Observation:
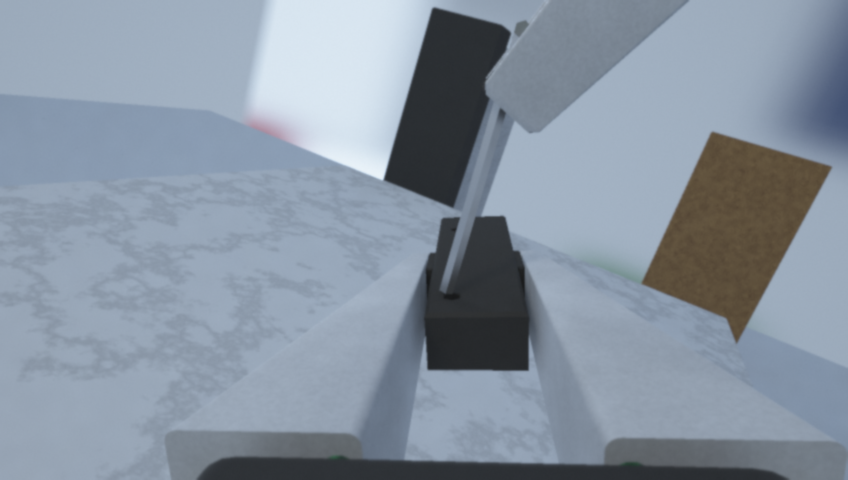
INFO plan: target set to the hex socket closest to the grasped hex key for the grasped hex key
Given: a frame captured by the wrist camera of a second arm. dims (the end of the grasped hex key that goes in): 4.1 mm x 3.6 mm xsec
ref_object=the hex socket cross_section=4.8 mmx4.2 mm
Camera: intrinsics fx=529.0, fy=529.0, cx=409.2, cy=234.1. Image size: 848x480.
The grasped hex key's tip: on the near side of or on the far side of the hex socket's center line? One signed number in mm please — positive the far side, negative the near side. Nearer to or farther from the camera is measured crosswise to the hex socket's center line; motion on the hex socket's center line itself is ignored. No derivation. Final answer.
0.5
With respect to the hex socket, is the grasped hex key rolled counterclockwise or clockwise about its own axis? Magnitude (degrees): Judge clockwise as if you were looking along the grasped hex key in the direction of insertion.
Hard to tell from this view: probably between 12 deg clockwise and 18 deg counterclockwise. I'd look again from closer, or from another side.
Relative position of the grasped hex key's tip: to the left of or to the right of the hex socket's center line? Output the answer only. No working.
Left
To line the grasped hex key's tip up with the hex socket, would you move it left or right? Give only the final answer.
Right
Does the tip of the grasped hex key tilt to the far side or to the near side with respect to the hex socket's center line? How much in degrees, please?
3 deg to the near side
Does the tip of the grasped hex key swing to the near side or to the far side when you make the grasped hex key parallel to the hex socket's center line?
Far side
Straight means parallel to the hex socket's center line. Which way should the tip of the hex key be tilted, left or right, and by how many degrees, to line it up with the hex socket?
Right, 18 degrees
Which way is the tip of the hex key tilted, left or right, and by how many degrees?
Left, 18 degrees
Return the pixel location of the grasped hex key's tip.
(445, 291)
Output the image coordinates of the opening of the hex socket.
(452, 296)
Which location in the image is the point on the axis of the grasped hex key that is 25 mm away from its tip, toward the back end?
(472, 202)
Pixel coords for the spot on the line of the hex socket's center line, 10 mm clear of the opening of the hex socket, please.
(450, 260)
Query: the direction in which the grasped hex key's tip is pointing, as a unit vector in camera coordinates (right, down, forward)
[-0.25, 0.93, 0.26]
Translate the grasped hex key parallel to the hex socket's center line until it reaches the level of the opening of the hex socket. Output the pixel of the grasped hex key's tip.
(446, 295)
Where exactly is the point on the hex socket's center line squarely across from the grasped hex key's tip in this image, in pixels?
(451, 292)
